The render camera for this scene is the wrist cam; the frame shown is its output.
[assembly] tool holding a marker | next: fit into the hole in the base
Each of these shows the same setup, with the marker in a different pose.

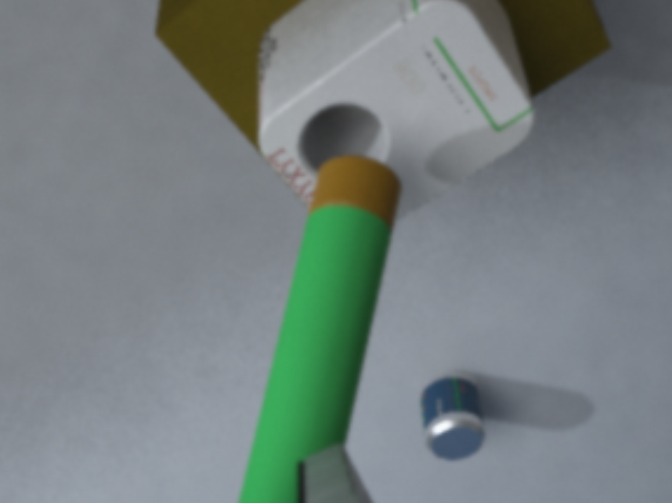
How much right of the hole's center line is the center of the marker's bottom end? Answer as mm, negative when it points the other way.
2.9
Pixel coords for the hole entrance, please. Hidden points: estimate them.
[343, 145]
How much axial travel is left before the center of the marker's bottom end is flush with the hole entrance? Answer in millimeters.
14.2 mm

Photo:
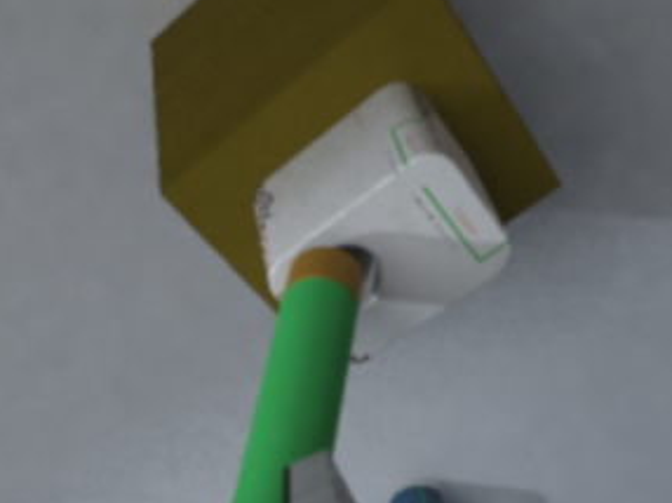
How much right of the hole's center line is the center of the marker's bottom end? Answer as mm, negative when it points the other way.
-3.7
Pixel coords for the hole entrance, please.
[344, 281]
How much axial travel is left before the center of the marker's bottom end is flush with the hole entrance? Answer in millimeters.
5.5 mm

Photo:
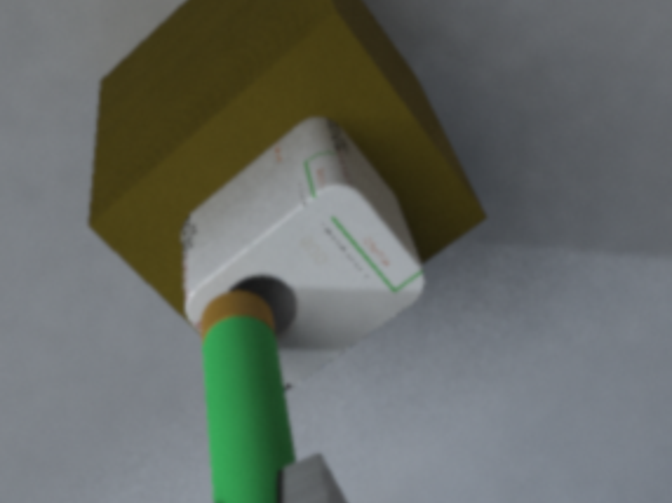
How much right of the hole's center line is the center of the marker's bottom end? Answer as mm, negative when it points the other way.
-6.2
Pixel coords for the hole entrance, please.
[261, 310]
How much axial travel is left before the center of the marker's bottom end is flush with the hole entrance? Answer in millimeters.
1.6 mm

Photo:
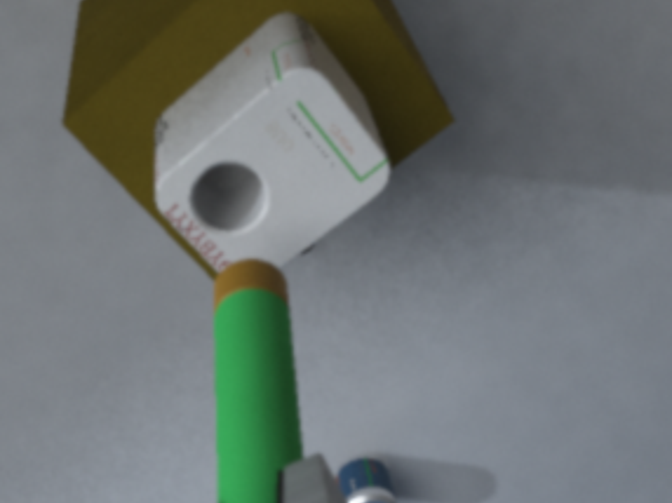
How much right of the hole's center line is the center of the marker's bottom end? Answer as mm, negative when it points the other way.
2.2
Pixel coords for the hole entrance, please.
[229, 199]
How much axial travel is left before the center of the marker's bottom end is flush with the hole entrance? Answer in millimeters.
25.6 mm

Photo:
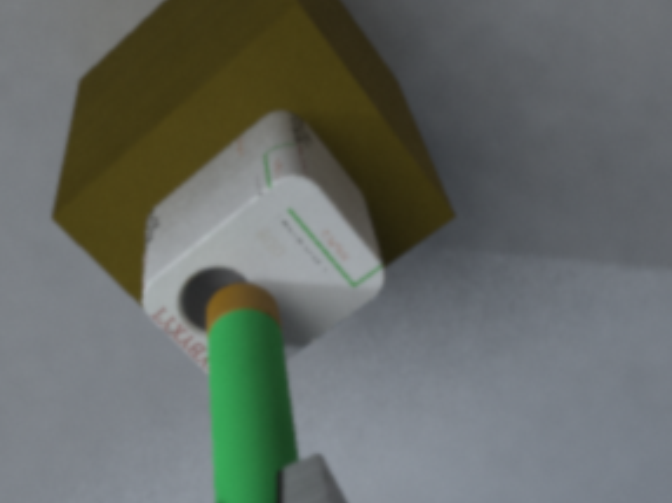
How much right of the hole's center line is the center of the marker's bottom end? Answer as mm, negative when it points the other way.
5.5
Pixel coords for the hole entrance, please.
[218, 303]
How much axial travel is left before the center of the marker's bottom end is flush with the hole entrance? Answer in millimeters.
0.5 mm

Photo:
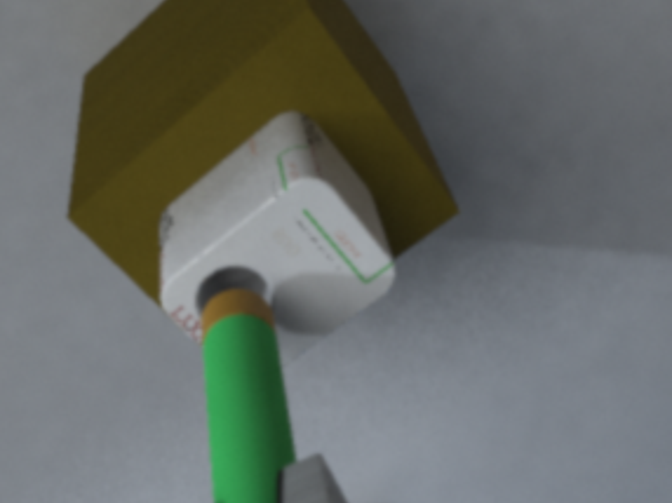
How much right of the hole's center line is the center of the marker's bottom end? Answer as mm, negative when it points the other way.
0.0
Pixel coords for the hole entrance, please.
[235, 301]
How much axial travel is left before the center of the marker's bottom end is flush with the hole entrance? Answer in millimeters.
8.1 mm

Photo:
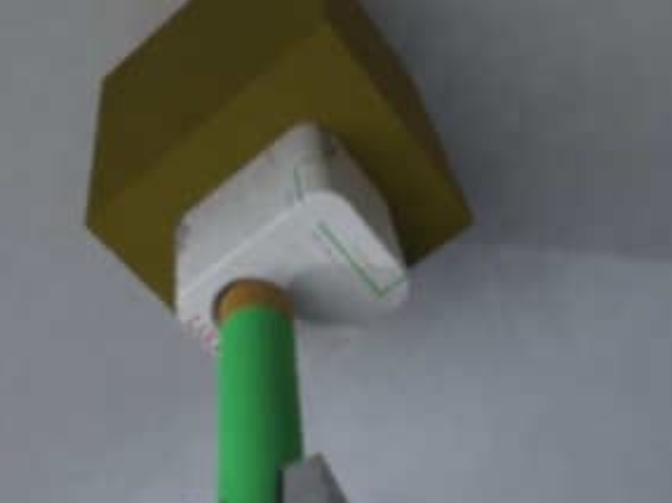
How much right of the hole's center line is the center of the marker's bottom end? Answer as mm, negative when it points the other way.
1.7
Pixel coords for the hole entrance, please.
[249, 311]
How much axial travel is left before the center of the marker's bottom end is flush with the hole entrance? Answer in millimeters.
8.0 mm

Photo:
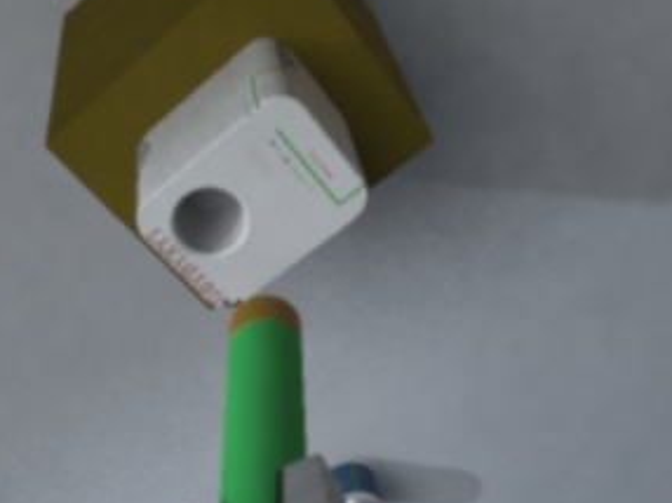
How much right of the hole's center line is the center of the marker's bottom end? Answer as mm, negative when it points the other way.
10.2
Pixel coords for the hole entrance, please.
[210, 223]
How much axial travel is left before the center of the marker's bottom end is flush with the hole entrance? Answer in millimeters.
25.2 mm
